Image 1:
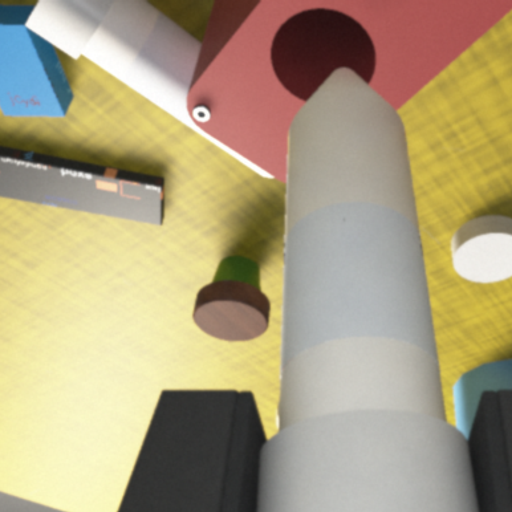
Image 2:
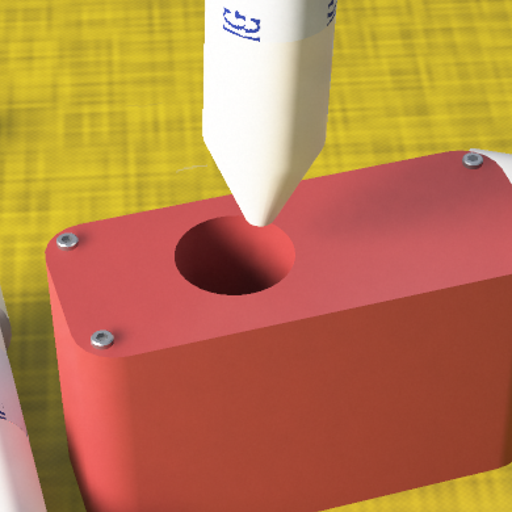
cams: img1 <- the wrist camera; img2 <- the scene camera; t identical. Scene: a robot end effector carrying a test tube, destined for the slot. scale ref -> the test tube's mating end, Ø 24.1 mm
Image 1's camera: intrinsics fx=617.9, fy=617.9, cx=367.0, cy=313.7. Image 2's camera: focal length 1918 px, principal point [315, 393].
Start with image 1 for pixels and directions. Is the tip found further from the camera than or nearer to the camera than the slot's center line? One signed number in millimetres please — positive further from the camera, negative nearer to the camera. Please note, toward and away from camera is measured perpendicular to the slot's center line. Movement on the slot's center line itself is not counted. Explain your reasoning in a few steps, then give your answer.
Image 1: tip at [343, 79], slot at [323, 60]
Image 2: tip at [260, 216], slot at [234, 254]
Let g be the gap along the axis, d the offset away from image 1's camera, and s the offset to the right in image 1
s ≈ 4.9 mm
In image 1 it looks 3.6 mm out along the axis: 0.53 g + 0.85 d - 0.02 s = 3.6
In image 2 it looks 7.6 mm out along the axis: 0.75 g - 0.52 d - 0.4 s = 7.6
Solving: g = 11.0 mm, d = -2.5 mm
=> -2.5
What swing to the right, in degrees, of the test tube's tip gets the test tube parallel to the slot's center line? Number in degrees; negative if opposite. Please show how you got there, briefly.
Tip at [343, 79]
50 mm back along its center line: [352, 243]
If it were straight, that would be at [337, 244]
The difference has a component of 15.2 px to the right
At about 5.62 px/mm, that's 15.2 / 5.62 = 2.7 mm
Its back end leans asin(2.7 / 50) = 3° that way, so its tip points to the left
=> 3
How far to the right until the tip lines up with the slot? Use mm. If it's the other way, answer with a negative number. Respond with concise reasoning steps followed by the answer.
Tip at [343, 79], slot at [323, 60]
Gap along the axis ≈ 11.0 mm
Pushed straight in, it lands at [344, 52]
Its miss has a component of 20.8 px to the right
Scale that way ≈ 4.23 px/mm
Offset = 20.8 / 4.23 = 4.9 mm
=> -4.9
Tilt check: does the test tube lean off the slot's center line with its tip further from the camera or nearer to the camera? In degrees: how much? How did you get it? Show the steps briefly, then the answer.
Tip at [343, 79]
50 mm back along its center line: [352, 243]
If it were straight, that would be at [337, 244]
The difference has a component of 1.4 px nearer to the camera
At about 3.82 px/mm, that's 1.4 / 3.82 = 0.4 mm
Its back end leans asin(0.4 / 50) = 0° that way
=> 0°
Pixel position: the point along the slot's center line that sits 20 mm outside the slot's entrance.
[319, 111]
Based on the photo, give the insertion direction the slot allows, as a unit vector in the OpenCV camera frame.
[0.00, -0.81, 0.59]
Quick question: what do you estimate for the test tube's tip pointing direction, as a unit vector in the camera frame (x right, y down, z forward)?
[-0.05, -0.81, 0.59]
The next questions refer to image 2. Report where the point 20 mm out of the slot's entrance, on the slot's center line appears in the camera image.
[232, 179]
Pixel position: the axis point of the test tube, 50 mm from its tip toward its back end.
[270, 12]
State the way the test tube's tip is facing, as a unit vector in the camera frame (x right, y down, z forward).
[-0.06, 0.68, 0.73]
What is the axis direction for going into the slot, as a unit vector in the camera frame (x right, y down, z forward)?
[-0.01, 0.70, 0.71]
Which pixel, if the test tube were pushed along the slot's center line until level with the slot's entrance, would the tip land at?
[260, 257]
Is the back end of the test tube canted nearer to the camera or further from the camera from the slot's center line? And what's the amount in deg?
Nearer, 2°
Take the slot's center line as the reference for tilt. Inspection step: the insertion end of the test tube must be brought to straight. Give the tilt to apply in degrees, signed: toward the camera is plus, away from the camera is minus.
2°
